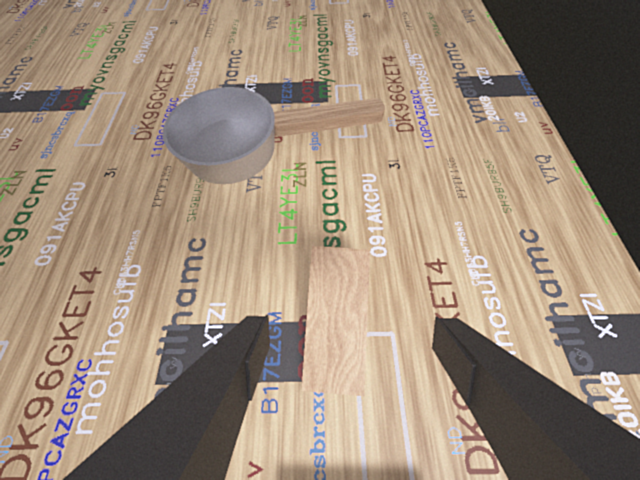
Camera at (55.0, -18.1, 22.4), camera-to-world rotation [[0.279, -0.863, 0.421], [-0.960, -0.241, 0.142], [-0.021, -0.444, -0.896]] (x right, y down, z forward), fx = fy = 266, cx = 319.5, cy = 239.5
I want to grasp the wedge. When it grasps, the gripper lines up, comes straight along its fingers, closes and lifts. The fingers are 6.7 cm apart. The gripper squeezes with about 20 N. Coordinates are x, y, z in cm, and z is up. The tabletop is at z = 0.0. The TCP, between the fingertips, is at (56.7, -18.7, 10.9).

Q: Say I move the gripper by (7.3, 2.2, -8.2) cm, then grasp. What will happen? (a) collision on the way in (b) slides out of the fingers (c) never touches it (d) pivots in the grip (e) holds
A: e

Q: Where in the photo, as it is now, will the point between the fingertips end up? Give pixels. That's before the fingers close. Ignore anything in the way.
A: (336, 247)
